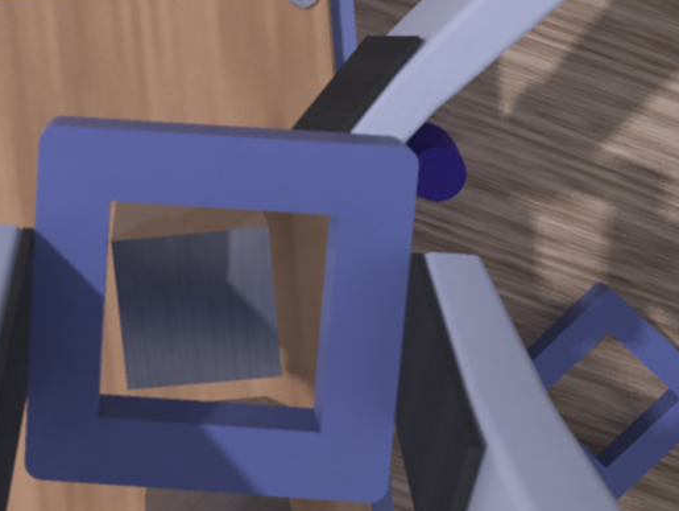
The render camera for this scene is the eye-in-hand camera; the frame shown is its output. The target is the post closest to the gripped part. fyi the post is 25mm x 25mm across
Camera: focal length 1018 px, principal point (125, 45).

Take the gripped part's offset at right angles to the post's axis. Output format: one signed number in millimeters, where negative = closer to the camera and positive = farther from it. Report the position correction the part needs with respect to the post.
9.5

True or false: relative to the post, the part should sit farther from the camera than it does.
True

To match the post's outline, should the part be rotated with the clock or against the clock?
against

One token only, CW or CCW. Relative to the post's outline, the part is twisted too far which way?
CW

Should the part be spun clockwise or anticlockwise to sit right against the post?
anticlockwise

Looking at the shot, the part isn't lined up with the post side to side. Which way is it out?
Right

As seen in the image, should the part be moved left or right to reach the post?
Left
